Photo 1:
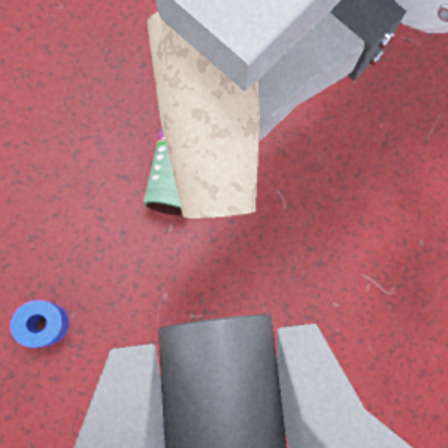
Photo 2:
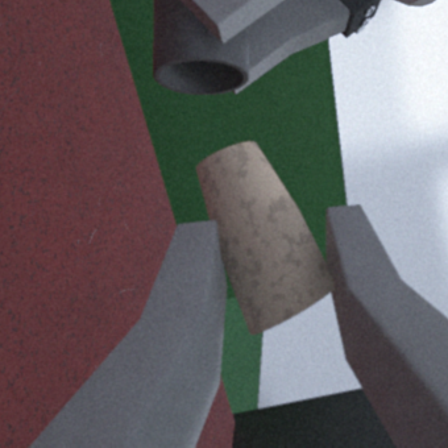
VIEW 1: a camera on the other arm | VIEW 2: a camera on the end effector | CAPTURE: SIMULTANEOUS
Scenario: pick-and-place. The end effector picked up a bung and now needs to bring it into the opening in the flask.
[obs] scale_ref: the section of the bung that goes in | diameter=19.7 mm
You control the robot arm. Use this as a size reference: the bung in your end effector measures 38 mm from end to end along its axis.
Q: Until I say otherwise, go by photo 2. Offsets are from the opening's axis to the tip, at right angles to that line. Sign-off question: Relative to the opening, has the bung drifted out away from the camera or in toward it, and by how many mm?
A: In toward the camera, 3.4 mm

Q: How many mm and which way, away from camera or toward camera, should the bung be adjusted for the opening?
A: 3.4 mm away from the camera.

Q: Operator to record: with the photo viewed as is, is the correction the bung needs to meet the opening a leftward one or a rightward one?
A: Leftward

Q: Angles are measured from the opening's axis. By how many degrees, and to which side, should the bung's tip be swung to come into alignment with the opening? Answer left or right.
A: 20 degrees, right

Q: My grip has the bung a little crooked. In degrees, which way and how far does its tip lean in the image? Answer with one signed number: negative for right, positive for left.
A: 20°

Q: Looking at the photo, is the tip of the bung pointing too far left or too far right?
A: It's pointing too far left.
